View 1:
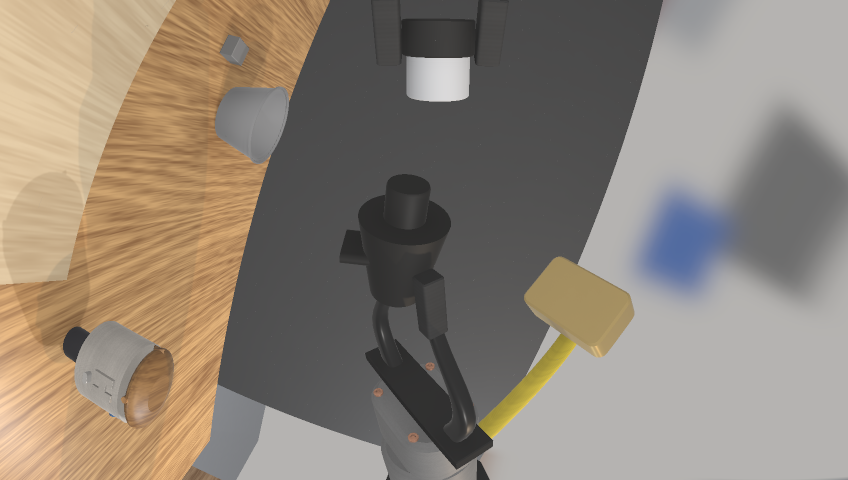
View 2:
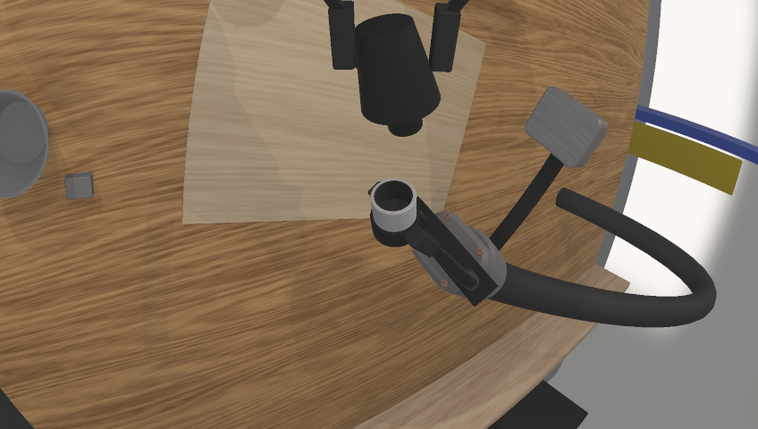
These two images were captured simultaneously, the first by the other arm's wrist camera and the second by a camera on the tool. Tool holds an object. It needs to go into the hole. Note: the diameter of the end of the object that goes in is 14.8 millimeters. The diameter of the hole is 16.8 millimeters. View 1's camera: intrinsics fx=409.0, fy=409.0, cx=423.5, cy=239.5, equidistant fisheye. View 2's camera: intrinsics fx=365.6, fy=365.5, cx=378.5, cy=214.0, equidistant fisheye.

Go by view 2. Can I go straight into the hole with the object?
No. Tilt the object's rear end 7° right and 4° toward the camera, pivoting on its tip. Move the object 7.0 mm left and 15.6 mm toward the camera. Then guide it straight in.
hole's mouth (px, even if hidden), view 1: [437, 95]
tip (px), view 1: [408, 183]
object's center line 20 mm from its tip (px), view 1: [402, 233]
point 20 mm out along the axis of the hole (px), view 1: [437, 151]
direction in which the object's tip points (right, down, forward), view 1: [0.13, -0.81, -0.58]
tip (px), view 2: [405, 126]
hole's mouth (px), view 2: [393, 195]
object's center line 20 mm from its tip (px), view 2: [397, 86]
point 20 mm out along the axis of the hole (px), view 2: [390, 164]
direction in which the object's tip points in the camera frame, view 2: [0.21, 0.62, 0.75]
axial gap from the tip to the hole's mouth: 26.5 mm
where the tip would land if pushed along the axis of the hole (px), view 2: [407, 168]
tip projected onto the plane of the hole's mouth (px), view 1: [407, 104]
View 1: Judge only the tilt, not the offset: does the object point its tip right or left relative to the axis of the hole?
right
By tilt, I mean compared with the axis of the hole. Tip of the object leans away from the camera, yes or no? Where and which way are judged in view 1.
No
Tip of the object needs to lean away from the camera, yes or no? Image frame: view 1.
Yes
